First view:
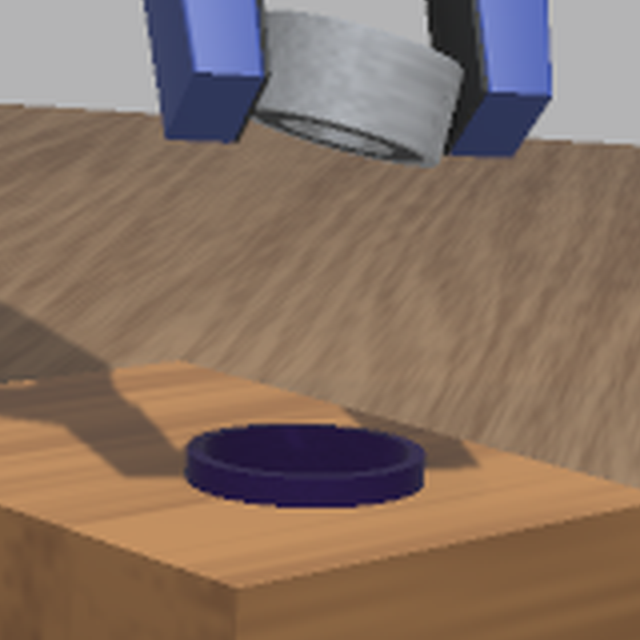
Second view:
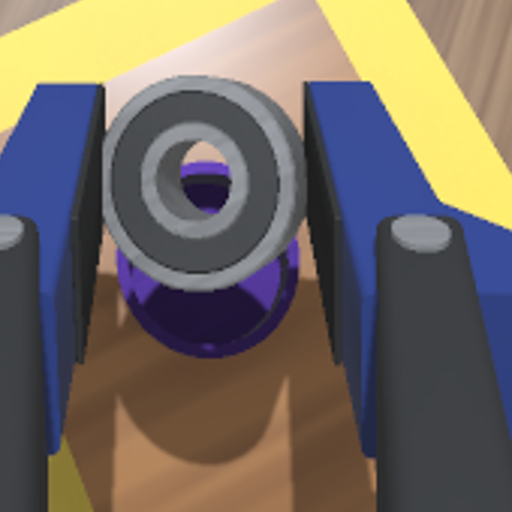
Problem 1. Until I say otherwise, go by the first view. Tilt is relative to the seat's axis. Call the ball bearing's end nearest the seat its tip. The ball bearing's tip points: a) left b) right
a
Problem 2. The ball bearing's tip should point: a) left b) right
b
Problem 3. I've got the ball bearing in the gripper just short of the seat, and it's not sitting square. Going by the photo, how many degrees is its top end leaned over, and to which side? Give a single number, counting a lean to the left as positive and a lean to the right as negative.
-13°
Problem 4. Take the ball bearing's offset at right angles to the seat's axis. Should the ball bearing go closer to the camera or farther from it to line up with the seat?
Farther
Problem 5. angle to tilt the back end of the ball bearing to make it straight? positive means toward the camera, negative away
+15°
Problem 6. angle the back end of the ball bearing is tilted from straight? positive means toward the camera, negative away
-15°
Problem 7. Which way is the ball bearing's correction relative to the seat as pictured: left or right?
Left
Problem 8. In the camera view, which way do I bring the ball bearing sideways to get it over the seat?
To the left
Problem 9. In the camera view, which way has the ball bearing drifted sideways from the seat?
To the right
